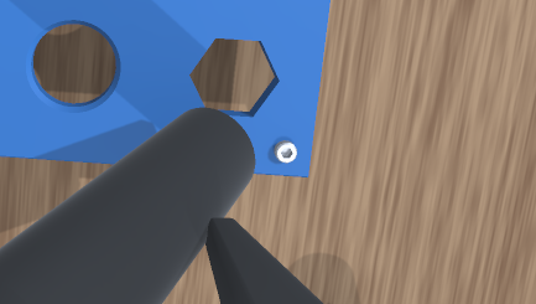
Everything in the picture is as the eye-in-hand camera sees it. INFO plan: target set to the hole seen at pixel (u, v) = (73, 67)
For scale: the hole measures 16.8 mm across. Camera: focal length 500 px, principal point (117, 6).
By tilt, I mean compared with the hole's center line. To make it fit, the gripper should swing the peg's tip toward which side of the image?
Left
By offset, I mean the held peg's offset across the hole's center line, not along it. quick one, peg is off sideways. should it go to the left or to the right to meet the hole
to the left
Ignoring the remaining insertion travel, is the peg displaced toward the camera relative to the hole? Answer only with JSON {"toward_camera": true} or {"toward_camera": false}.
{"toward_camera": false}
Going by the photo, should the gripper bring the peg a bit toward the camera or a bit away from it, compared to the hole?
A bit toward the camera, 16 mm.
